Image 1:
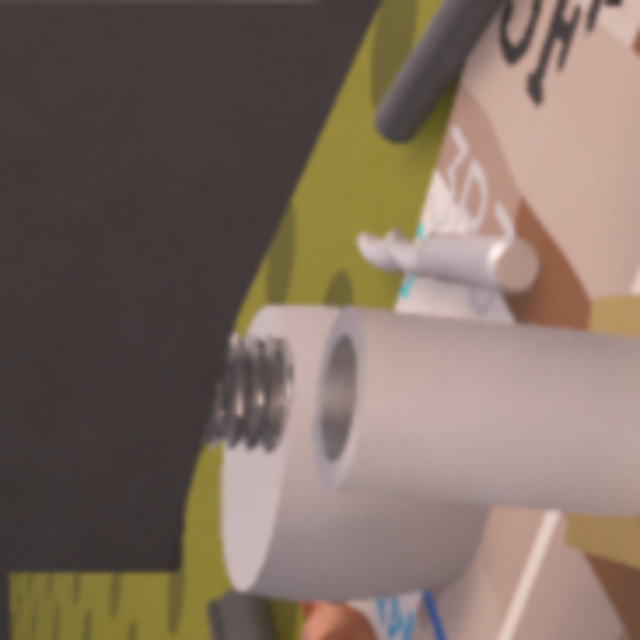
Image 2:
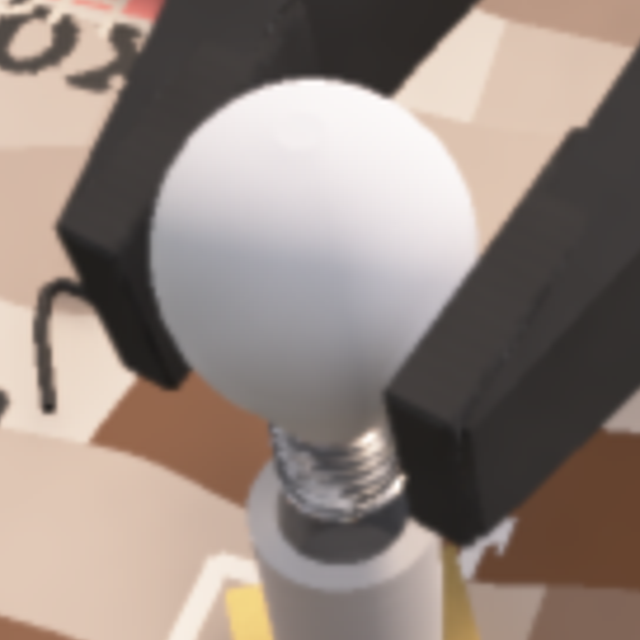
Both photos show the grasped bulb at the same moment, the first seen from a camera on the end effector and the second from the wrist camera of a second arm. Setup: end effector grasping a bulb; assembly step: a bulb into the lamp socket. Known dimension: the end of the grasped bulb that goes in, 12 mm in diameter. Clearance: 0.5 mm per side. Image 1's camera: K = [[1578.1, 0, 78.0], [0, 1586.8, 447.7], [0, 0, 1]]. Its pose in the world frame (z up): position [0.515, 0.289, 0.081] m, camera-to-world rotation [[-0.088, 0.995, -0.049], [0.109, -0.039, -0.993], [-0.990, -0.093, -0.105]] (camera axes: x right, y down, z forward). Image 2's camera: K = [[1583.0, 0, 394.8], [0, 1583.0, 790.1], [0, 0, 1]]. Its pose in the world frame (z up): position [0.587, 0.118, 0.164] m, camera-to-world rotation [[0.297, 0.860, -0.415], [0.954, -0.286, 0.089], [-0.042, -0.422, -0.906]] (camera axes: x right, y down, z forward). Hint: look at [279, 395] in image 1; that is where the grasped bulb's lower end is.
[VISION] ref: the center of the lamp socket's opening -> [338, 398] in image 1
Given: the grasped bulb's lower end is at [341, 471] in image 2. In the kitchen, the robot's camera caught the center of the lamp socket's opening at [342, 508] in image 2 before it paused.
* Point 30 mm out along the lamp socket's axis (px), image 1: [42, 369]
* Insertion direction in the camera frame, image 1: [0.99, 0.09, 0.10]
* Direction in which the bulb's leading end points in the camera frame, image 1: [0.99, 0.09, 0.10]
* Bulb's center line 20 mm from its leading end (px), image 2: [323, 321]
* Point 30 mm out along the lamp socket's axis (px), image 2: [315, 285]
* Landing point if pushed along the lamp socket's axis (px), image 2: [346, 509]
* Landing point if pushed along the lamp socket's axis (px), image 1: [338, 401]
